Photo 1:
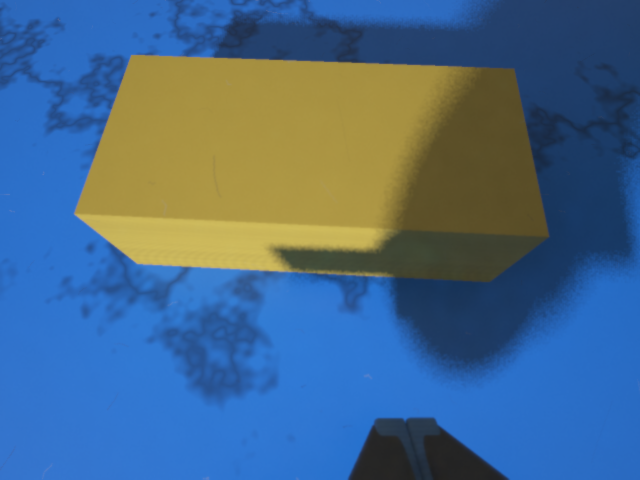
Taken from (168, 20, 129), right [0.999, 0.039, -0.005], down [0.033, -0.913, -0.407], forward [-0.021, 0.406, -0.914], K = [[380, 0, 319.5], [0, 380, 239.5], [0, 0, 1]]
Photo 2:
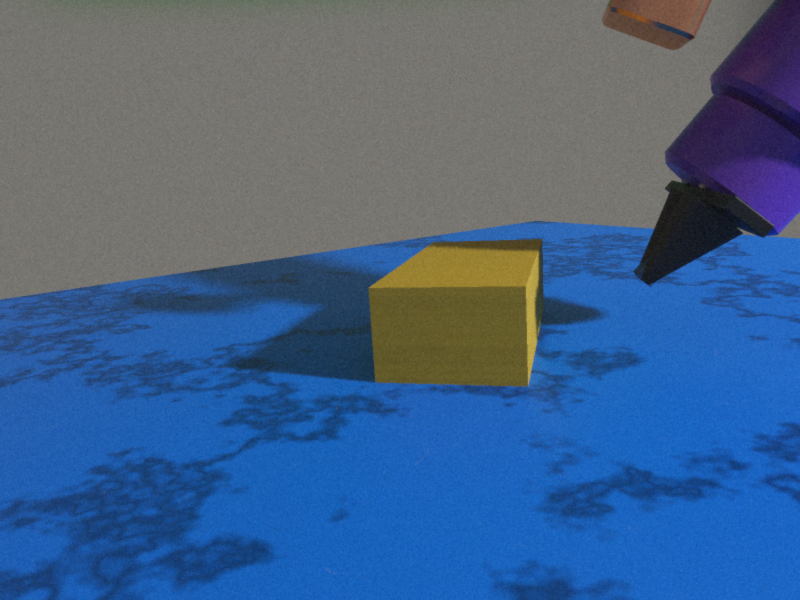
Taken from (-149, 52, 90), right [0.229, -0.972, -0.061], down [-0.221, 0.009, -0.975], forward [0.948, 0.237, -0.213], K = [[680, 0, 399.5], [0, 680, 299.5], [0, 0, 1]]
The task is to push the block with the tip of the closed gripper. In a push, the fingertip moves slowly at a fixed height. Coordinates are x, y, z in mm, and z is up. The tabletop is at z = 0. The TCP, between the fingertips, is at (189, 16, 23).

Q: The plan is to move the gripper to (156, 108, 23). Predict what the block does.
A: It slides along with almost no turn.
